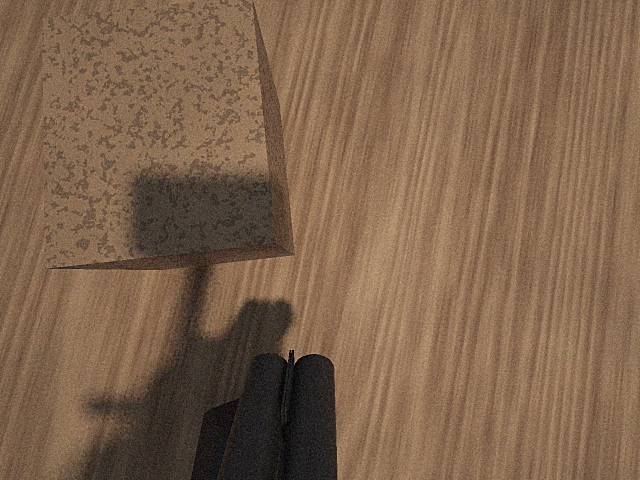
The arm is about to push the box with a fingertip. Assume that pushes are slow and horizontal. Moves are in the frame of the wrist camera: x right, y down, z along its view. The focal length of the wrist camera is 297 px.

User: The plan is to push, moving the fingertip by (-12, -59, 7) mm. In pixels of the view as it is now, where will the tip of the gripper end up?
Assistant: (261, 203)

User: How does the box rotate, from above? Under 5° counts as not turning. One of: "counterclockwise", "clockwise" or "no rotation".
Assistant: counterclockwise
